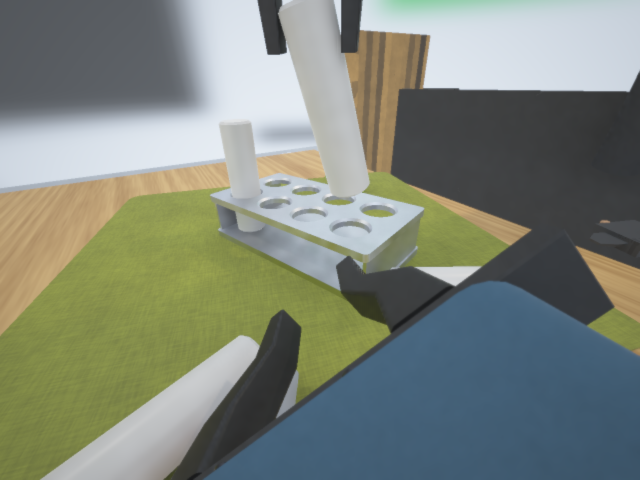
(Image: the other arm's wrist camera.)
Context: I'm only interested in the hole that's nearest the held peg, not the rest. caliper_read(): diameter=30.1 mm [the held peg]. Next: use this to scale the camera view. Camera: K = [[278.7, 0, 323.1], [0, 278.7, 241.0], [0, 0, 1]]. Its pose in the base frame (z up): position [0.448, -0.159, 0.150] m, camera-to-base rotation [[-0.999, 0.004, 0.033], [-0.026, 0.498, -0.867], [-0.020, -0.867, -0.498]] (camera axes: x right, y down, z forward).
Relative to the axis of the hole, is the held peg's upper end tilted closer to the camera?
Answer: yes
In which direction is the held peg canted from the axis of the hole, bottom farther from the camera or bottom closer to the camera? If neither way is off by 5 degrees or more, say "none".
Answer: farther
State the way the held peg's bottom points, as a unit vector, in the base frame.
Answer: [-0.25, -0.12, -0.96]
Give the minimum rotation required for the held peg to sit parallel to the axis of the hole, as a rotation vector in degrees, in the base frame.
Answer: [7, -14, 0]
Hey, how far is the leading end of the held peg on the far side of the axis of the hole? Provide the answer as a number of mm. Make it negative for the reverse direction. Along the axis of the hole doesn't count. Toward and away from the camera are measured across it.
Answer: +2
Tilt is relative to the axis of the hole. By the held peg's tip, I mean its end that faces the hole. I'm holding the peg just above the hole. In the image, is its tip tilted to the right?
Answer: Yes
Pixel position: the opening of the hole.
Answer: [350, 227]
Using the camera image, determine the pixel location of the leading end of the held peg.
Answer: [350, 188]
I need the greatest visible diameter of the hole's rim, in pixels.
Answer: 38
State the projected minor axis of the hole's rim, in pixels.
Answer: 17
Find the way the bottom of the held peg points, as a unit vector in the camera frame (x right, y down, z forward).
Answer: [0.27, 0.77, 0.58]
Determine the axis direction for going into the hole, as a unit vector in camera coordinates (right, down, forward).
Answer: [0.02, 0.87, 0.50]
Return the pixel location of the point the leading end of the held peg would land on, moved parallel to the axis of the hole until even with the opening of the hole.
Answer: [349, 225]
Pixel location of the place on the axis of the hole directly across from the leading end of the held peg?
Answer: [351, 189]
